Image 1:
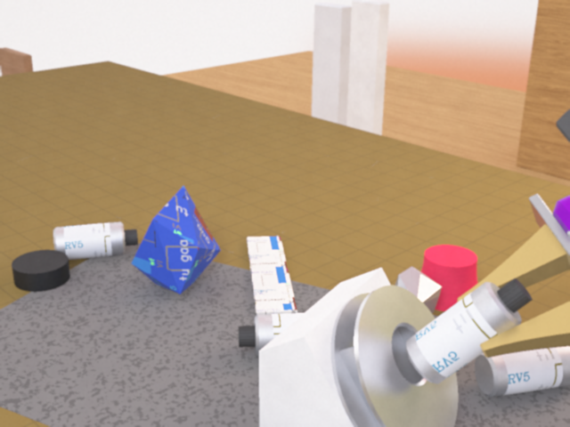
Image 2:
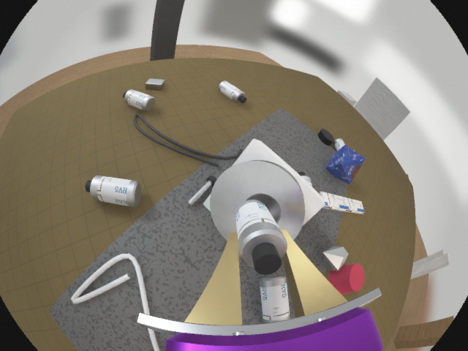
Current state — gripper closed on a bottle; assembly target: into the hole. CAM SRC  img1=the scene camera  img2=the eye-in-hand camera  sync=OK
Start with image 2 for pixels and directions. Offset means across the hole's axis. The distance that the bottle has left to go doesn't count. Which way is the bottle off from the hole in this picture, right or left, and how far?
Left, 8 mm
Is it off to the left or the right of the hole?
left
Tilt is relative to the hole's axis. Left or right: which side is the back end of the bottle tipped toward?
Right
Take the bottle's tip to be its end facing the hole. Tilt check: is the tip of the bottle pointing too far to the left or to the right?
left
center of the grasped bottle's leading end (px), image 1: (420, 363)
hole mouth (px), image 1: (411, 353)
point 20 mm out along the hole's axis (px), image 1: (439, 346)
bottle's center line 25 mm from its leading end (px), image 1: (454, 339)
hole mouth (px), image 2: (261, 212)
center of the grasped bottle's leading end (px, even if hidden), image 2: (251, 214)
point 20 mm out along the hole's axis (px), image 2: (256, 220)
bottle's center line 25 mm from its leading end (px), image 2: (255, 226)
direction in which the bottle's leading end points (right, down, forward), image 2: [-0.02, -0.15, 0.99]
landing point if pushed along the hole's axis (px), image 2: (253, 211)
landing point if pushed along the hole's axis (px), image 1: (411, 365)
